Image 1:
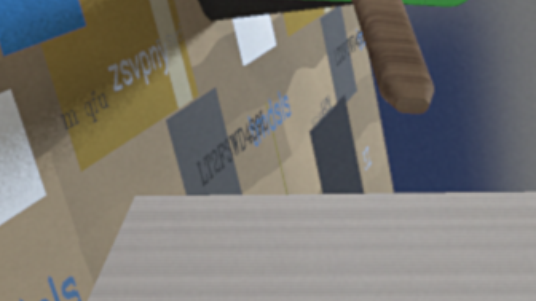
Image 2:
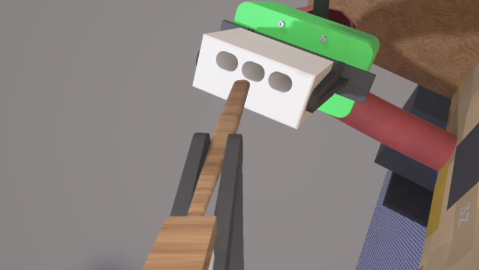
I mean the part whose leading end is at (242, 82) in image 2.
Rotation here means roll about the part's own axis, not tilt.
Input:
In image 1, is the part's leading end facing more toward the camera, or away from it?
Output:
Toward
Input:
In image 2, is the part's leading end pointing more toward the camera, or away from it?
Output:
Away
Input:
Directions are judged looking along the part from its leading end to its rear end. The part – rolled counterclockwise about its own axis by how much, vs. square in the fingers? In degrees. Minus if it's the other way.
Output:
-3.4
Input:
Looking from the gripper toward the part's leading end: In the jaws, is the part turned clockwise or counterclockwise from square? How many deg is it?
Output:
Counterclockwise, 3.4°
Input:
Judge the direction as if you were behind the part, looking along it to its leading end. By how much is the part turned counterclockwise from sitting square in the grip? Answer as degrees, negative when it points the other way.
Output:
3.4
